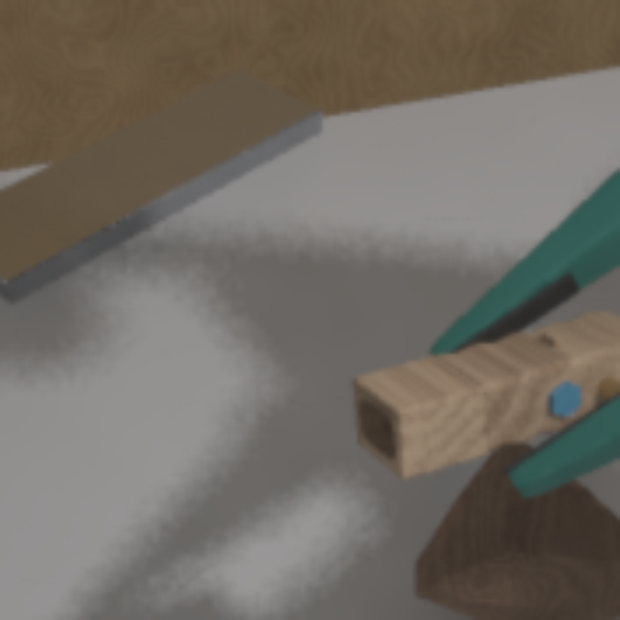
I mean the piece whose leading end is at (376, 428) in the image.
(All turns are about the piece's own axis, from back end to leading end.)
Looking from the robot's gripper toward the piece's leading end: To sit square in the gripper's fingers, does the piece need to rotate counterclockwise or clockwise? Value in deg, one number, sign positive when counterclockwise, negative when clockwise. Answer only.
28.3

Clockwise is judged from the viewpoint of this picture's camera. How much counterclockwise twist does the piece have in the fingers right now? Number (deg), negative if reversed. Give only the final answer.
28.3

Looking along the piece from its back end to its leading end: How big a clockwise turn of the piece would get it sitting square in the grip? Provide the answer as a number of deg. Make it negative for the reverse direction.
-28.3
